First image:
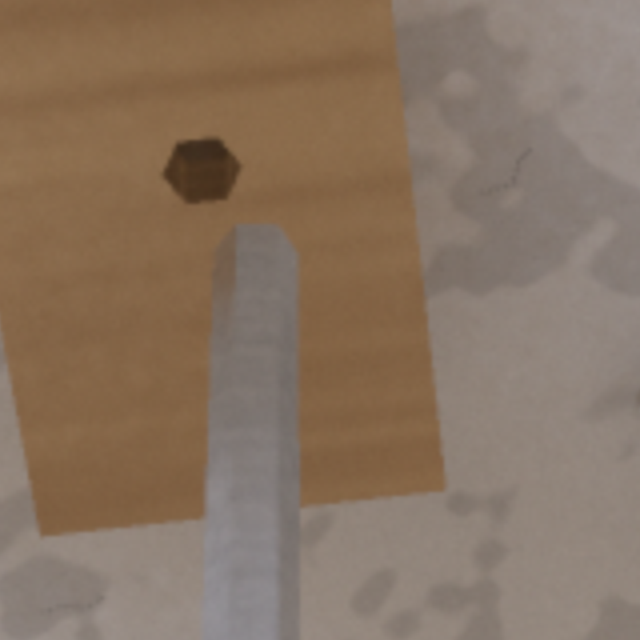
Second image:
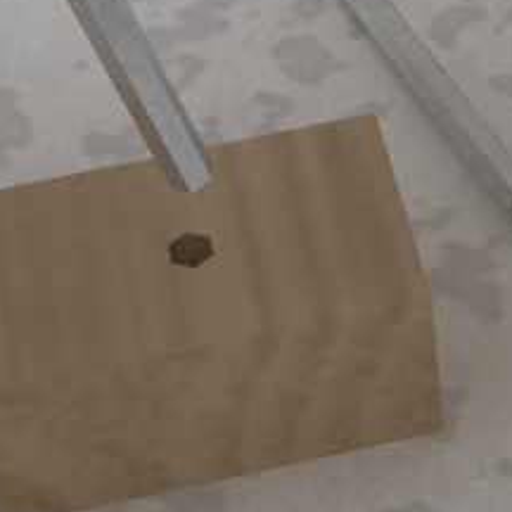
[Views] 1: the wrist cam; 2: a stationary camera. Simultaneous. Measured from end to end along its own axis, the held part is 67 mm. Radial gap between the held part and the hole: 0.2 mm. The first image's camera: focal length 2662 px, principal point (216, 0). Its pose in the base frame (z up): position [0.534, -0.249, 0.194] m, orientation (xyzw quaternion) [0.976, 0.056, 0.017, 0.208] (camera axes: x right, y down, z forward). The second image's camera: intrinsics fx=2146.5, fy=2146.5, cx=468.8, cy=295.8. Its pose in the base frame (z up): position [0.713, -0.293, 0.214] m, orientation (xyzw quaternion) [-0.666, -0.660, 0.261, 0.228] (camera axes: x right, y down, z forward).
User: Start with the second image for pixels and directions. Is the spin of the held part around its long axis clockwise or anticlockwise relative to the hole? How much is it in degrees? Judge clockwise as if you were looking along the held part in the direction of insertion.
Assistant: clockwise, 10°
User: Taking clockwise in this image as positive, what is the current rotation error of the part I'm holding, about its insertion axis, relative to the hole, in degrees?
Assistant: +10°
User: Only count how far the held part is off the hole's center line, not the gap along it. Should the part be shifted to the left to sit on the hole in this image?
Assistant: Yes
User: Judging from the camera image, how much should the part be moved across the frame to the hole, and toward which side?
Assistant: 2.0 mm toward the left
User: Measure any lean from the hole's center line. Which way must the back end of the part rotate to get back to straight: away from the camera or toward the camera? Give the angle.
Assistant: Toward the camera, 3°
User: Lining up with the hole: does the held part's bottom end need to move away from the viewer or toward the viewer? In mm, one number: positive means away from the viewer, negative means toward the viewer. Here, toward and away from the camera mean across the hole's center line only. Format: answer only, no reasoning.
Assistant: +3.7
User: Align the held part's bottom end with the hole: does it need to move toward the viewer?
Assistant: no
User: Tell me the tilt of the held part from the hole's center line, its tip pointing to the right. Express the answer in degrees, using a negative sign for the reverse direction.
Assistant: +13
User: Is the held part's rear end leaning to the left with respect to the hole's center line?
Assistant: yes
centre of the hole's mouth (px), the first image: (202, 170)
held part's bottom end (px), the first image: (255, 247)
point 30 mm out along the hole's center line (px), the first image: (205, 400)
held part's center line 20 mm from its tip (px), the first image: (253, 474)
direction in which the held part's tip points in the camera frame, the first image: [0.02, -0.60, 0.80]
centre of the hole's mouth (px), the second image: (190, 249)
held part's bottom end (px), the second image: (193, 177)
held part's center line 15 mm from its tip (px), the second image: (142, 83)
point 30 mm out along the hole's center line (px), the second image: (150, 64)
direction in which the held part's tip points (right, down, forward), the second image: [0.27, 0.63, 0.73]
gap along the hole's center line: 15.6 mm
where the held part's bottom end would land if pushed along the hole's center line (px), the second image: (212, 269)
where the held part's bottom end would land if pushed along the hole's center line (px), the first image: (250, 139)
